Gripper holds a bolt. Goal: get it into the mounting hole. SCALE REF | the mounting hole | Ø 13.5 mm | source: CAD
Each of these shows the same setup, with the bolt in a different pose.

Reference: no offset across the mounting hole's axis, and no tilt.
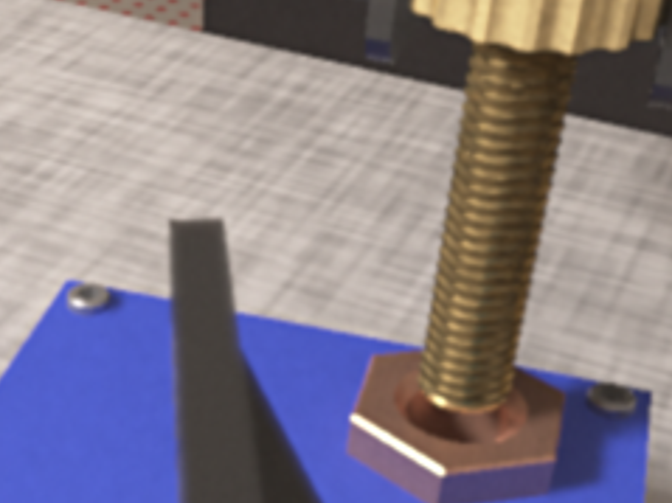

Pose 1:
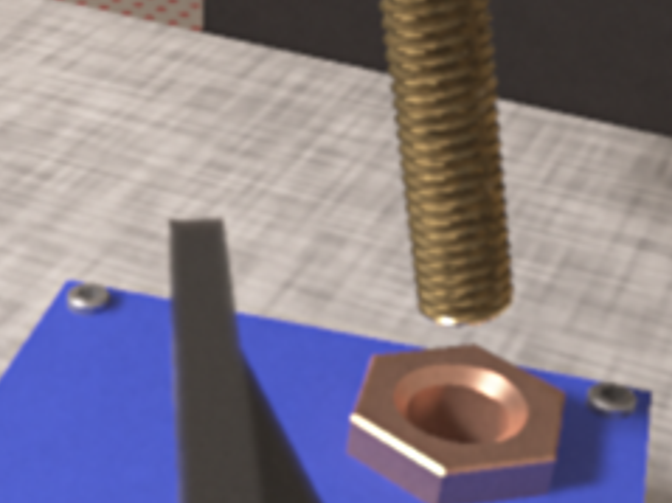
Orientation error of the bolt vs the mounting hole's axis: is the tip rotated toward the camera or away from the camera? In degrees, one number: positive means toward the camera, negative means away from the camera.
1
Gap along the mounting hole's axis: 16.6 mm

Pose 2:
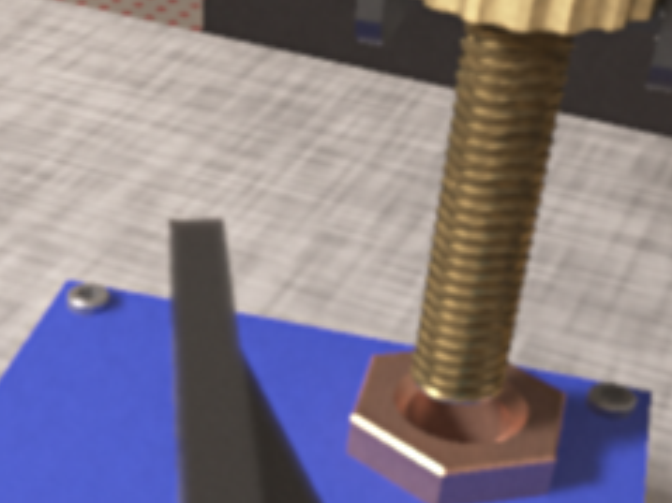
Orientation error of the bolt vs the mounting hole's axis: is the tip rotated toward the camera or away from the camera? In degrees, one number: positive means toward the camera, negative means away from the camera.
0
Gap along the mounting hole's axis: 5.9 mm

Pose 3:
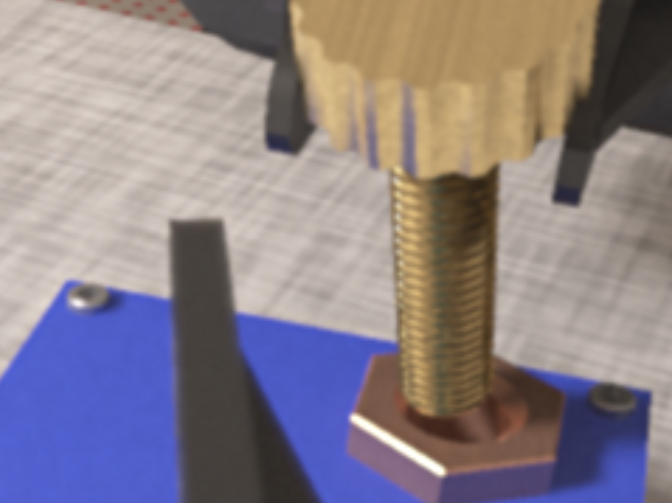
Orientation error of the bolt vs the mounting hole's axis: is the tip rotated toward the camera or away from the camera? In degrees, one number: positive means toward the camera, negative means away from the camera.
-19
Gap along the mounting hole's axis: 4.2 mm

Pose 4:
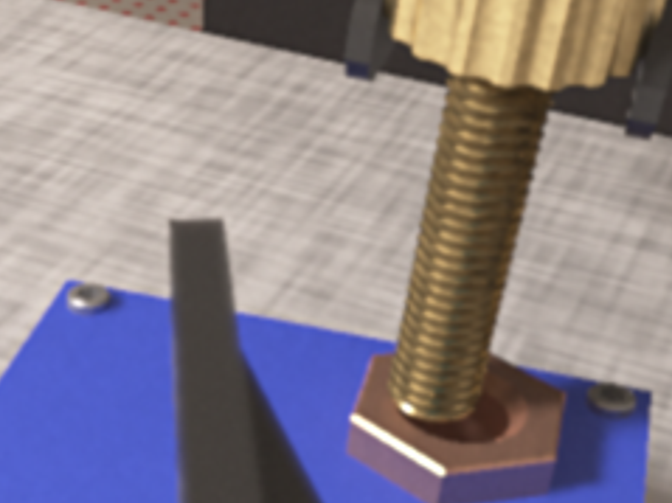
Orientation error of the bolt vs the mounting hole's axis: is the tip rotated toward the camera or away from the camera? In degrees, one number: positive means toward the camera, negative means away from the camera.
-3
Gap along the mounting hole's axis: 0.5 mm

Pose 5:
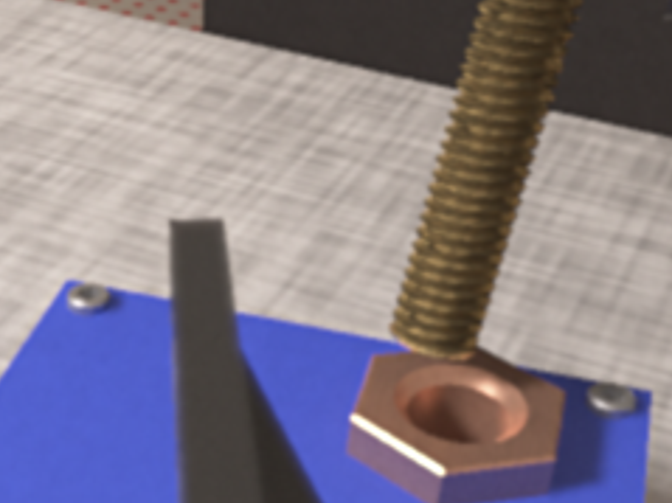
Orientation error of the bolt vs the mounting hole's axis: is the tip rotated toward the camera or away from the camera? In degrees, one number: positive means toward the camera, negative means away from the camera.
13
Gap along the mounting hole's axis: 6.5 mm

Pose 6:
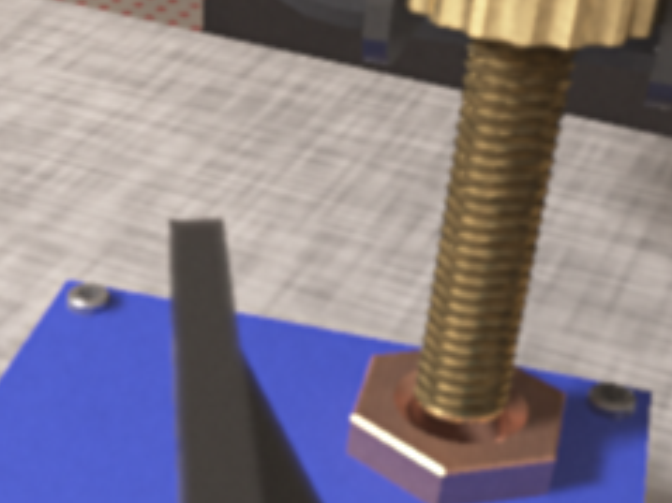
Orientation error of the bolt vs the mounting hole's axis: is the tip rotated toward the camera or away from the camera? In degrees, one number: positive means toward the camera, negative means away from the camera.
3
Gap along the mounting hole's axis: 2.2 mm

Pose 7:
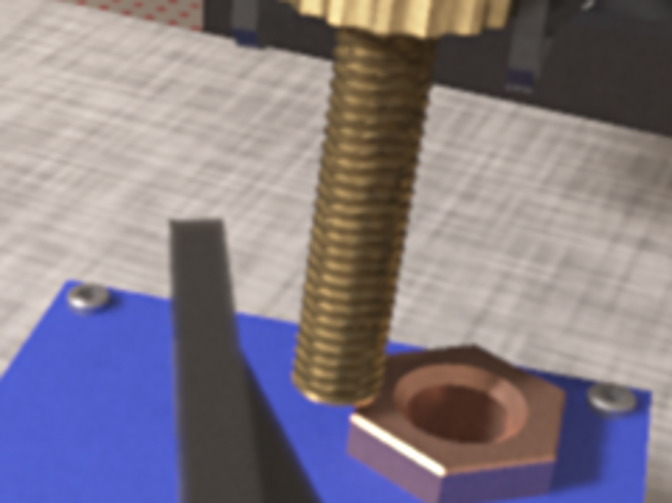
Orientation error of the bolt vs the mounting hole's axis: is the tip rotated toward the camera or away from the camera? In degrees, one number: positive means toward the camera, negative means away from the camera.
3
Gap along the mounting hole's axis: 2.1 mm
